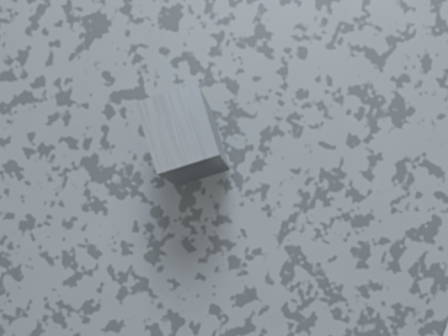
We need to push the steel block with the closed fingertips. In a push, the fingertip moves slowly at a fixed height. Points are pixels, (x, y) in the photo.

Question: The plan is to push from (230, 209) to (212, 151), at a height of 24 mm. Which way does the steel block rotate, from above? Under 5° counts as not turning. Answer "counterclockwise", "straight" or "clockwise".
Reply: counterclockwise
